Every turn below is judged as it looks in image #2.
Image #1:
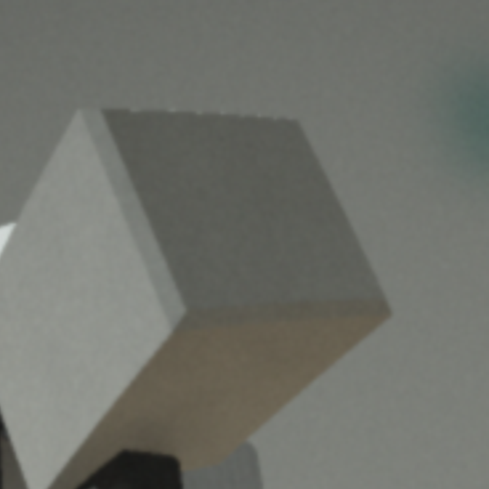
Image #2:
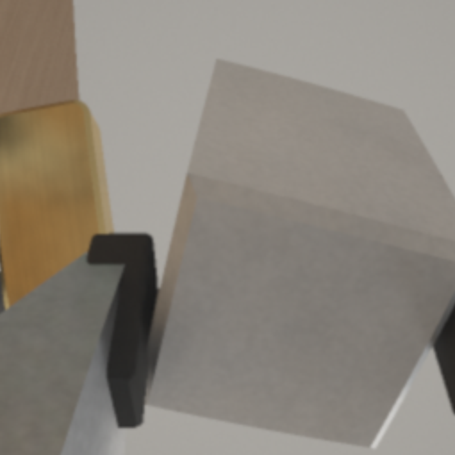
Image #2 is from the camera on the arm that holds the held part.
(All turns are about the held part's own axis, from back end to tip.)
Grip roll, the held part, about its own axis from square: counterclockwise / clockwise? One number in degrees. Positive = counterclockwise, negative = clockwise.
-15
